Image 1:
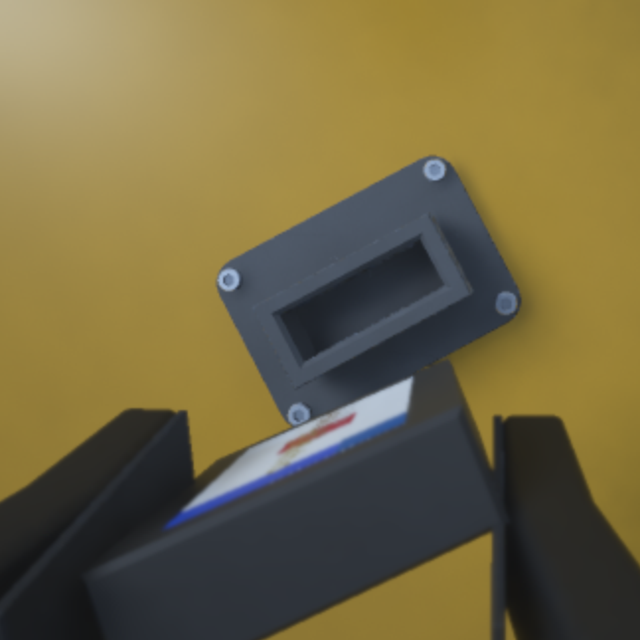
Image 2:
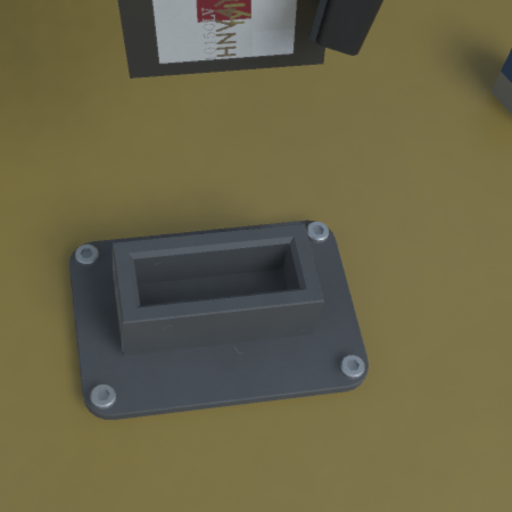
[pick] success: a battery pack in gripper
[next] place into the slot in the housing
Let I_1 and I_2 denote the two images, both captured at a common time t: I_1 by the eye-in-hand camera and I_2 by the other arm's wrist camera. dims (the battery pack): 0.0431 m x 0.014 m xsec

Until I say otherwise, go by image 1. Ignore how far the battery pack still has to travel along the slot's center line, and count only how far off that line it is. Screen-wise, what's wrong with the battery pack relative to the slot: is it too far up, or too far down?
It's too far down on the screen.
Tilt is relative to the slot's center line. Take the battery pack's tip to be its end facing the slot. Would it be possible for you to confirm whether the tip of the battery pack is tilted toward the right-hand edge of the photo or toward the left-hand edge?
It is tilted toward the left-hand edge.
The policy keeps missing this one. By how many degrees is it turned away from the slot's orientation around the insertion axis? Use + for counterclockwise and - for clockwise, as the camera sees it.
-6°
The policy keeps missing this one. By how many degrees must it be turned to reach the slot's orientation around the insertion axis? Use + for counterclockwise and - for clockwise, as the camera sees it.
6°
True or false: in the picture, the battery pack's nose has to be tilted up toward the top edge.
True
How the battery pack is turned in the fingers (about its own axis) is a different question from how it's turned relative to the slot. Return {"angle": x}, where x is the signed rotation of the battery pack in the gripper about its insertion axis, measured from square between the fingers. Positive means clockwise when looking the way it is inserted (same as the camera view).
{"angle": -23}
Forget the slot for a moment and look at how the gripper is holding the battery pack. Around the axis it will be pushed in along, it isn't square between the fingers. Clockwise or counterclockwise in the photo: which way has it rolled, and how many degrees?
counterclockwise, 23 degrees
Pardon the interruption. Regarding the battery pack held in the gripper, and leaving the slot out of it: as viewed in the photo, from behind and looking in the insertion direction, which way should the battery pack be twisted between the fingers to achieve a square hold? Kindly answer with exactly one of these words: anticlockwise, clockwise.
clockwise
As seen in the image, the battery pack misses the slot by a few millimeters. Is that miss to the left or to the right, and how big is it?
To the right, 9.8 mm
